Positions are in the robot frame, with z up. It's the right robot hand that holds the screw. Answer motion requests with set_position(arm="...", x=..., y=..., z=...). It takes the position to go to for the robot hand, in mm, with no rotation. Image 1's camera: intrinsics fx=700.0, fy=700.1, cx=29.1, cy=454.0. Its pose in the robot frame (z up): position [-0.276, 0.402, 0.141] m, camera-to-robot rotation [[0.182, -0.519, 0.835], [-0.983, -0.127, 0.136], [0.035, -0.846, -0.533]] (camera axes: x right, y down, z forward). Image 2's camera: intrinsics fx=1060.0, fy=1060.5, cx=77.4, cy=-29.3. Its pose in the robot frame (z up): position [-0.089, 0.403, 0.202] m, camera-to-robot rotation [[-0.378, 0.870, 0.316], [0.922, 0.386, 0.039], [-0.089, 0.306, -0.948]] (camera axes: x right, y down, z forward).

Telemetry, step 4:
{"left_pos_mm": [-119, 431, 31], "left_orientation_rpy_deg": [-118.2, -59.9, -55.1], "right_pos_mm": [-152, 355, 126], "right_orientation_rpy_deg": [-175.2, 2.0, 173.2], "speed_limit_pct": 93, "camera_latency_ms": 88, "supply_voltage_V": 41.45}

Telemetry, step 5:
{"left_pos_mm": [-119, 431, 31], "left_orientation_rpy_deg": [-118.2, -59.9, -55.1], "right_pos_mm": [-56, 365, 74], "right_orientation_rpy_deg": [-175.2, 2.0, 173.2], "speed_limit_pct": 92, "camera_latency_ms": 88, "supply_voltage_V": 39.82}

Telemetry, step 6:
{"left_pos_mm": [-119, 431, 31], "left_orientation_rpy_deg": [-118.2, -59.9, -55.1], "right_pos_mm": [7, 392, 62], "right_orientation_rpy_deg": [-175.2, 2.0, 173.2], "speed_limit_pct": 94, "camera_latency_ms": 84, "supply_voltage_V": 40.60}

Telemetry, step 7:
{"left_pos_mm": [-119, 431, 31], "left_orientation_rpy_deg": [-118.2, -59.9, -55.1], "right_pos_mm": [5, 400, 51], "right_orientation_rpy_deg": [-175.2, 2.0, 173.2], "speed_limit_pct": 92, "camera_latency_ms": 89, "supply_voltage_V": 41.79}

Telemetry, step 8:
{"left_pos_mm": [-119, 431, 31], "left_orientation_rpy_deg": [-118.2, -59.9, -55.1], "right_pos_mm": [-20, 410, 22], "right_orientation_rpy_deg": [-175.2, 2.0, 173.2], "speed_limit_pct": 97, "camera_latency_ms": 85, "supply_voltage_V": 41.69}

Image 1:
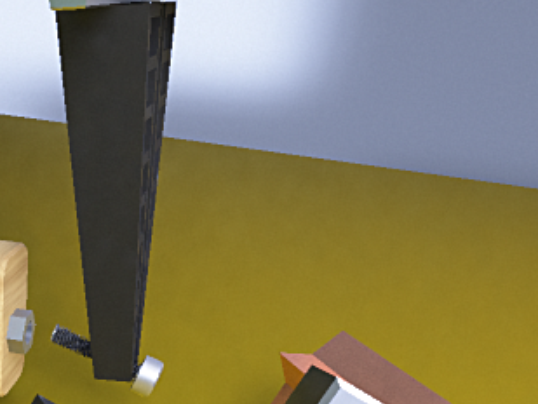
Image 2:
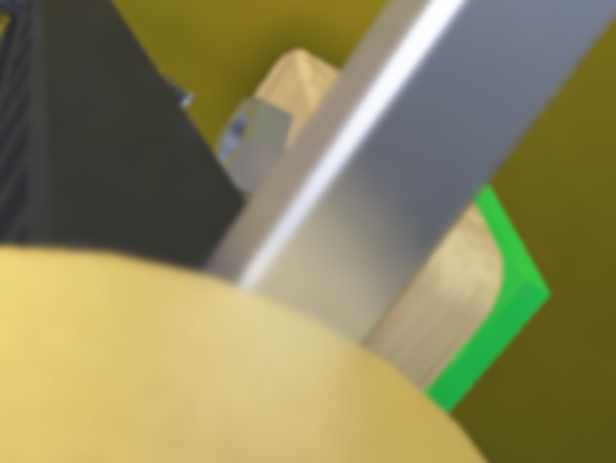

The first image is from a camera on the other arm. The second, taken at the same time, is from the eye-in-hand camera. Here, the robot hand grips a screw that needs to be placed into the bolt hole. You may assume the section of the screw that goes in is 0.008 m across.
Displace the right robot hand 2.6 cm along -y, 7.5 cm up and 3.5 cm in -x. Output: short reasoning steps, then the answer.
Now at [-20, 410, 22]
Move by [-35, -26, 75]
x: -20 - 35 = -55
y: 410 - 26 = 384
z: 22 + 75 = 97
So: set_position(arm="right", x=-55, y=384, z=97)
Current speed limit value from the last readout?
97%
